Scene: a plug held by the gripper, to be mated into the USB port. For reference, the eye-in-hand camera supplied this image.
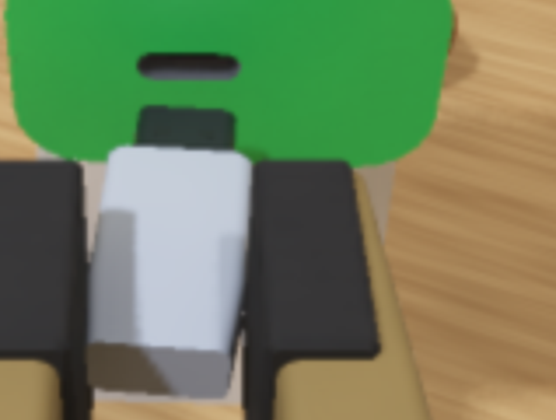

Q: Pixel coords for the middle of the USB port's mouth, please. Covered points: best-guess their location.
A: [188, 66]
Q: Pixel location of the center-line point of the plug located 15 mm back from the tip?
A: [171, 253]
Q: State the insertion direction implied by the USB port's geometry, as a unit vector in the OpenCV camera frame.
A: [0.03, -0.63, 0.77]
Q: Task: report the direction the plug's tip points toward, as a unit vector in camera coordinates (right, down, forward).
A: [0.09, -0.66, 0.75]
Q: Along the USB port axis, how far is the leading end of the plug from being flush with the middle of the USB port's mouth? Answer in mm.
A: 2.9 mm
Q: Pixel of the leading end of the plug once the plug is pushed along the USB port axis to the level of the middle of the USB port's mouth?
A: [188, 92]
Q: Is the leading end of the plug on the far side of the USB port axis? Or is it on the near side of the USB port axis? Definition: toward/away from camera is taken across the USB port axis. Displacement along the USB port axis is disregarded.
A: far side
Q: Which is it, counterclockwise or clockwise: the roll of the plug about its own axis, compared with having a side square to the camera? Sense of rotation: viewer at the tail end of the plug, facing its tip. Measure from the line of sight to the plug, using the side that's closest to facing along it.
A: counterclockwise
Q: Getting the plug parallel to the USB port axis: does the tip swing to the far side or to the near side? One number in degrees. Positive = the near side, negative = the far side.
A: -2
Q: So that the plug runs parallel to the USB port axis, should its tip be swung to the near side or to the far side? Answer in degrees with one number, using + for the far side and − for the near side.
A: 2
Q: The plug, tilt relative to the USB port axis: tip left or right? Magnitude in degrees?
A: right, 4 deg
